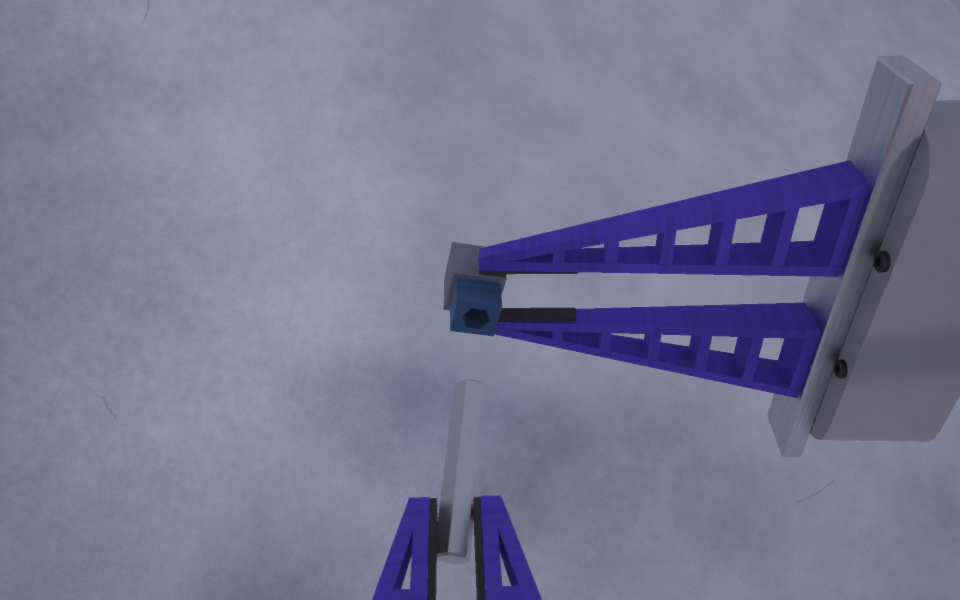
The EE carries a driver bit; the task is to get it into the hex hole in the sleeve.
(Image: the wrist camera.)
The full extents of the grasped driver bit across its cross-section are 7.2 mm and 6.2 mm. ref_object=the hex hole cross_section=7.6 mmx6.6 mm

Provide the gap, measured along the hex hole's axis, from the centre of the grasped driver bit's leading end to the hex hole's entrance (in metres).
0.0275
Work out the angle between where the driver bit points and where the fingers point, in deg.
20
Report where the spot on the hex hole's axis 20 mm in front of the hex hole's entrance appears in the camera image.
(479, 374)
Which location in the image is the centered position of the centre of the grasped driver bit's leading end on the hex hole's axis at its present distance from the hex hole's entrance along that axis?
(480, 398)
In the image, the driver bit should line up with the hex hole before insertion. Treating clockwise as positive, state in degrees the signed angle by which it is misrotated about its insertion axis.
+9°
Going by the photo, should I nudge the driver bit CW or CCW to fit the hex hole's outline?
Nudge it 9° CCW.
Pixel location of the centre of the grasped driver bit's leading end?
(469, 385)
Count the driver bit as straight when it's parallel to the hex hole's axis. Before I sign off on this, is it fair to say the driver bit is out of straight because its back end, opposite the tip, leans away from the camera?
Yes
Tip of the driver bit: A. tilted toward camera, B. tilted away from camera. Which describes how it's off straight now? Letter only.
A
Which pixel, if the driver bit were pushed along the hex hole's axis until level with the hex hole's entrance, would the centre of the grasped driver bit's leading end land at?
(466, 306)
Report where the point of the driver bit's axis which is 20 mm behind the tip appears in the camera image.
(460, 471)
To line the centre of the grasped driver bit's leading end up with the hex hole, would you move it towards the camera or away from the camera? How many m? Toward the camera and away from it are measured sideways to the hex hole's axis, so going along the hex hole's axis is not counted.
0.0044 m away
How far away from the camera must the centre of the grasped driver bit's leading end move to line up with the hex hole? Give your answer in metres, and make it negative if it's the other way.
0.0044
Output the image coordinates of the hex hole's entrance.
(476, 318)
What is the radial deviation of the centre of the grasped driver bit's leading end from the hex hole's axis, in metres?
0.0049
